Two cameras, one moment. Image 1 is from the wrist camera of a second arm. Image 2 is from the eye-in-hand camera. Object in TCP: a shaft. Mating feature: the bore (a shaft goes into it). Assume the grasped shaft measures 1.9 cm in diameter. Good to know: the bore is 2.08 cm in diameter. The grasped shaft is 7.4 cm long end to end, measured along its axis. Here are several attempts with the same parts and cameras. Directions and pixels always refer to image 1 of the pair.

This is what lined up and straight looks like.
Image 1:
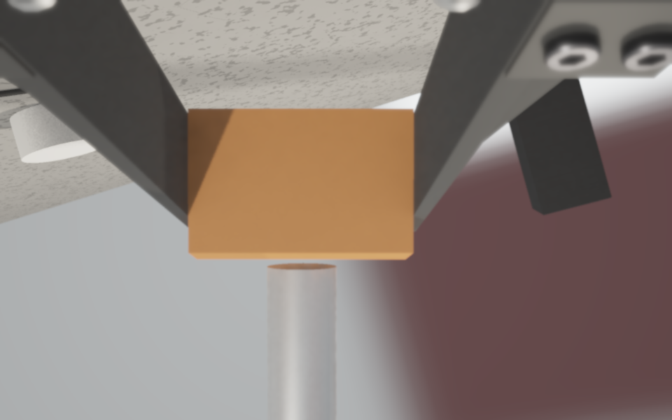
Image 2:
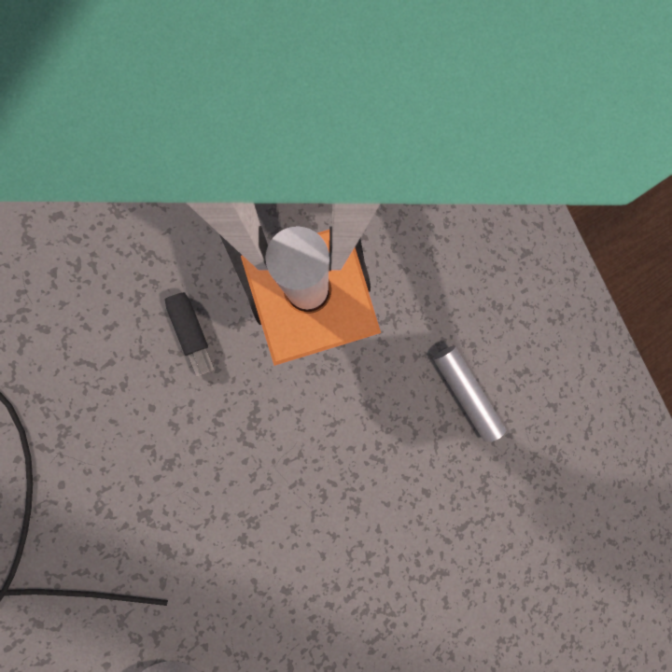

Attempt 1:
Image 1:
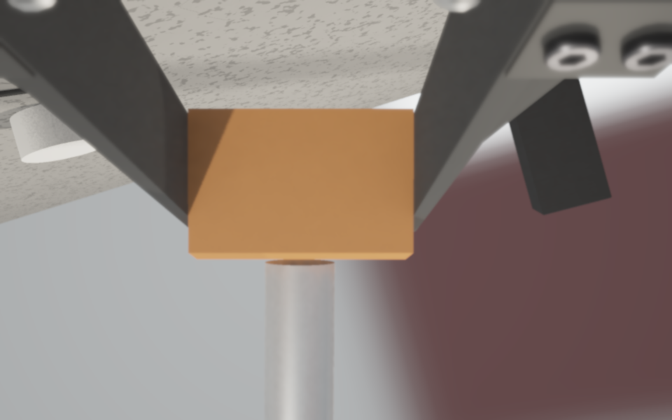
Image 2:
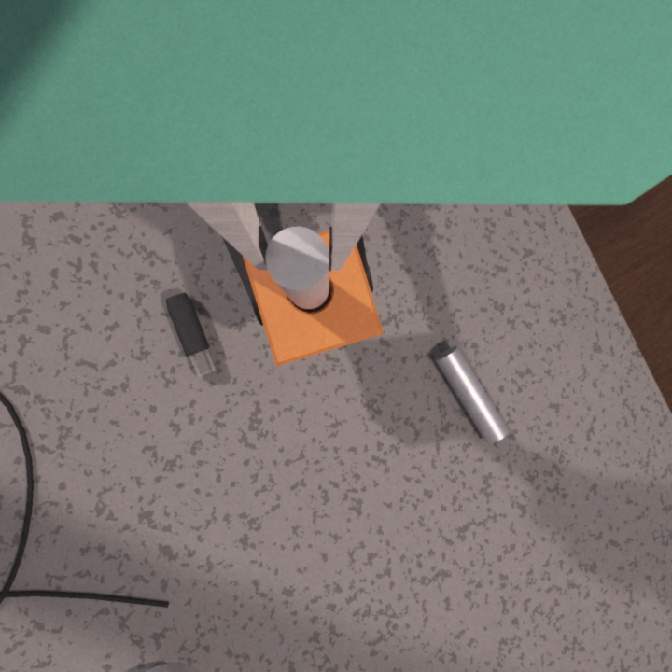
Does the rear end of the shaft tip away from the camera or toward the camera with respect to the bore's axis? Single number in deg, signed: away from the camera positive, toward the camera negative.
0

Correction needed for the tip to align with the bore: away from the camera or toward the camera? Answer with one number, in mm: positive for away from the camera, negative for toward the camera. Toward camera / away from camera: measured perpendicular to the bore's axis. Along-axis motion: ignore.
0.6
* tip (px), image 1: (300, 262)
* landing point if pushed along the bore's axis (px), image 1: (300, 252)
